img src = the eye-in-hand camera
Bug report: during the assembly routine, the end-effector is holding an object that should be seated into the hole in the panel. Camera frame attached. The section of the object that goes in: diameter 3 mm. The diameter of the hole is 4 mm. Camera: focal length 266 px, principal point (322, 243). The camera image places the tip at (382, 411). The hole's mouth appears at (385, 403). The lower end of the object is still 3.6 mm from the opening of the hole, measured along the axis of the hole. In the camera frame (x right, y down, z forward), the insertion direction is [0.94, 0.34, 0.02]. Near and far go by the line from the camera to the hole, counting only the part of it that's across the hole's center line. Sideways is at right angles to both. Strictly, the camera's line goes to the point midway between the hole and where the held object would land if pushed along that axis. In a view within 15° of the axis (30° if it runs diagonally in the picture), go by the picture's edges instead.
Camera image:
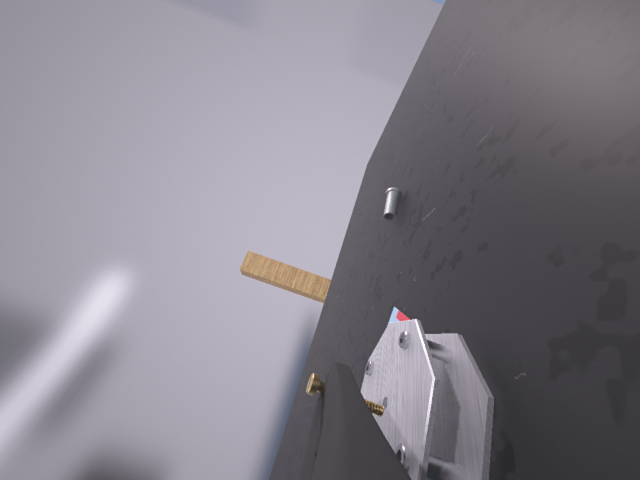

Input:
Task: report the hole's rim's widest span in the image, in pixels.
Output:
14
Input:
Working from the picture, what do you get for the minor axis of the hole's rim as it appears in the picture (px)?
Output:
5
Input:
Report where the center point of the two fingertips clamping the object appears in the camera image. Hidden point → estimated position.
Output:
(332, 385)
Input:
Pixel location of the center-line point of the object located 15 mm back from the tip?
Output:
(335, 393)
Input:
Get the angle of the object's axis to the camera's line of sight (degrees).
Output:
66
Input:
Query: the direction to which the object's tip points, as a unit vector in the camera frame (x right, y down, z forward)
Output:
[0.92, 0.38, 0.04]
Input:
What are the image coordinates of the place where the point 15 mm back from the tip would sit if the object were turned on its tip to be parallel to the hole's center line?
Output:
(334, 395)
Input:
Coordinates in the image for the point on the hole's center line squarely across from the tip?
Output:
(374, 399)
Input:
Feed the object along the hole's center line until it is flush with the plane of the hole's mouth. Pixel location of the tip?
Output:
(393, 415)
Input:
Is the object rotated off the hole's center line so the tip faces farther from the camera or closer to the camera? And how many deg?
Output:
2° farther
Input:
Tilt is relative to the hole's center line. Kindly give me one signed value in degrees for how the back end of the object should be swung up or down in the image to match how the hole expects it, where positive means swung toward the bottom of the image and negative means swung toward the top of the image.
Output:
+2°
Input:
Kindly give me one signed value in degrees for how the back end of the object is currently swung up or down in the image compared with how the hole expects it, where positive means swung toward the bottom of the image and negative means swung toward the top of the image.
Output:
-2°
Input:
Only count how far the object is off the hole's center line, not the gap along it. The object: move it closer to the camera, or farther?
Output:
Farther
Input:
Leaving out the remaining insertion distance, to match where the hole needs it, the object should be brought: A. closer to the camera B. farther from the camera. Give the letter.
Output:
B
